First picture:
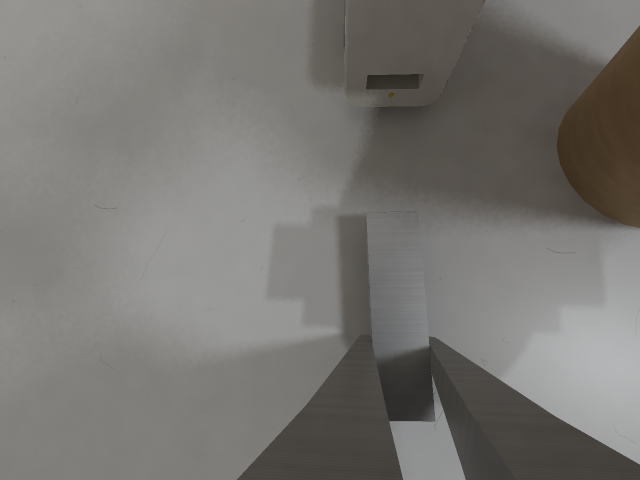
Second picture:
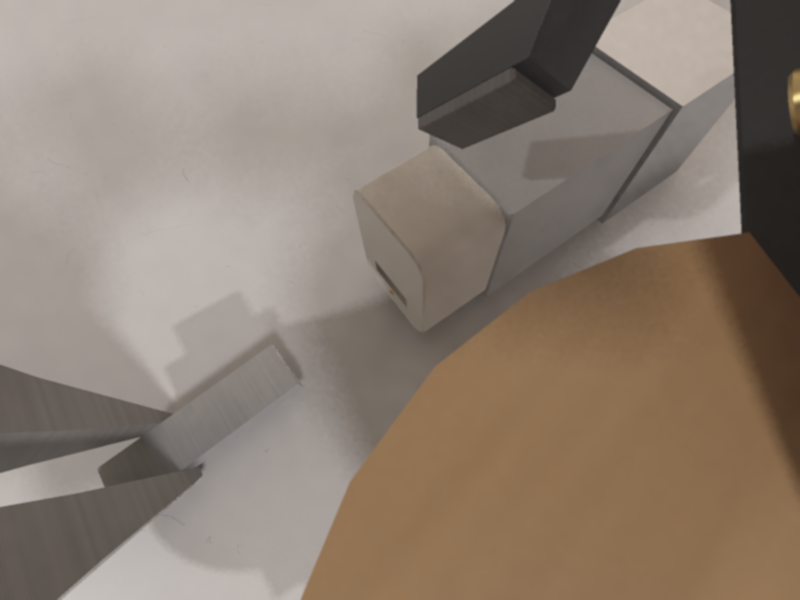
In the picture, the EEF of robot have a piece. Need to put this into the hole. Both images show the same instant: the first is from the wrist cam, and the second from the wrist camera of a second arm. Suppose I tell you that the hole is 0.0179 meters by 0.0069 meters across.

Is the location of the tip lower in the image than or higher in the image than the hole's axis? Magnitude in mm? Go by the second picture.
Lower, 3.8 mm
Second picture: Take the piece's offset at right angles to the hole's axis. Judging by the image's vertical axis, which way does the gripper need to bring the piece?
Up
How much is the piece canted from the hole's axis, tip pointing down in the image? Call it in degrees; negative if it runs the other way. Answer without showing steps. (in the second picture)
-3
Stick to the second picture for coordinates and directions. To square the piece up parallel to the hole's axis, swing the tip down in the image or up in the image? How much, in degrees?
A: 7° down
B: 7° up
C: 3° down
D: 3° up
C
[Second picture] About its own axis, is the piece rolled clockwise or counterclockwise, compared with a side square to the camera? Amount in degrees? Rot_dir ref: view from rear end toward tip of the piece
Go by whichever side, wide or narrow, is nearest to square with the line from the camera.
Counterclockwise, 23°
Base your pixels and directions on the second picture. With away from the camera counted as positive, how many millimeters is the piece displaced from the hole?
9.7 mm
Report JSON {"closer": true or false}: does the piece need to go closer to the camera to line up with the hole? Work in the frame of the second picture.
{"closer": true}
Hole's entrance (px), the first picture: (393, 82)
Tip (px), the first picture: (390, 213)
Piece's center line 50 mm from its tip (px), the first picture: (400, 373)
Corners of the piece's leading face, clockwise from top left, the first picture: (366, 212), (418, 210), (414, 215), (364, 217)
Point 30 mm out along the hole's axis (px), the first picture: (396, 166)
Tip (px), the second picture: (287, 365)
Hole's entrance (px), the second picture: (390, 283)
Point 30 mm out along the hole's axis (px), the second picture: (312, 334)
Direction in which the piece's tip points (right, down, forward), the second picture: [0.79, -0.58, 0.21]
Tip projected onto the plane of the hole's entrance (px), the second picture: (392, 296)
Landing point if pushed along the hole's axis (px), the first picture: (388, 102)
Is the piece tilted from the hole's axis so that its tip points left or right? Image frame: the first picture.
Left
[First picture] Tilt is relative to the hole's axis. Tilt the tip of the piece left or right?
Right
